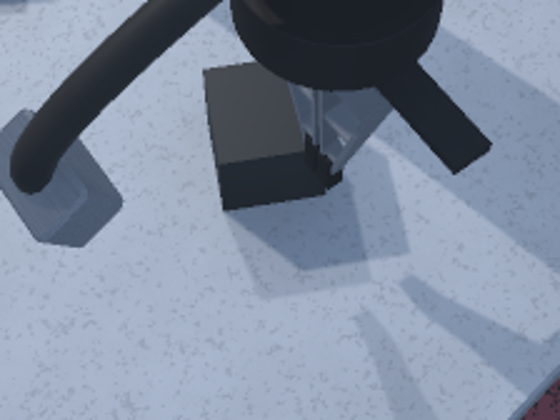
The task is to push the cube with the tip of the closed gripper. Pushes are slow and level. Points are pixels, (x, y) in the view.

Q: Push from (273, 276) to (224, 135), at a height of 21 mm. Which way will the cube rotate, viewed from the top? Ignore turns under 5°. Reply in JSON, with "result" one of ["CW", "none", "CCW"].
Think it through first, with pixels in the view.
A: In the view, it goes mostly up.
The center of mass is at (265, 133).
The push's line passes left of the center of mass.
Pushing up, left of the center of mass, turns it clockwise.
Answer: {"result": "CW"}
